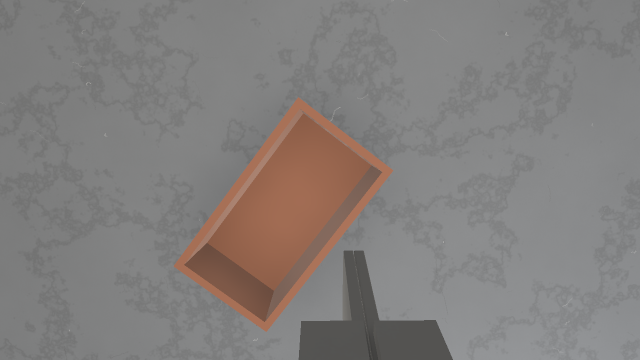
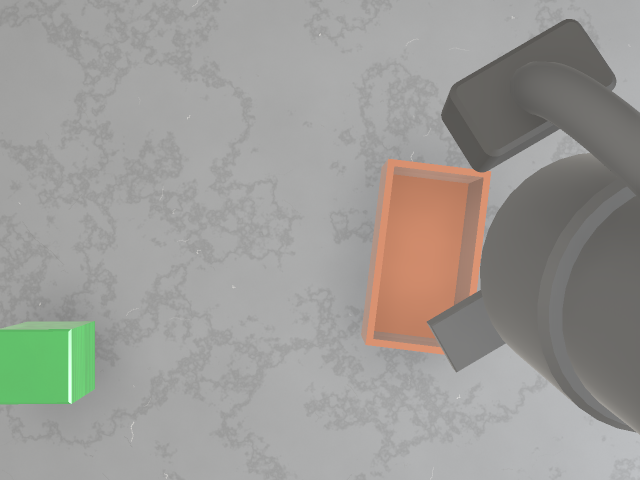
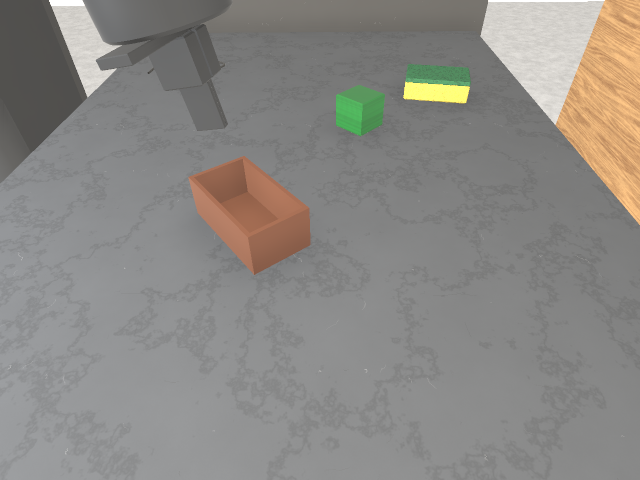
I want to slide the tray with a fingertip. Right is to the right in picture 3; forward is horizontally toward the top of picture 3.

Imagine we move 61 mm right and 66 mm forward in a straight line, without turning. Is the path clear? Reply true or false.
true
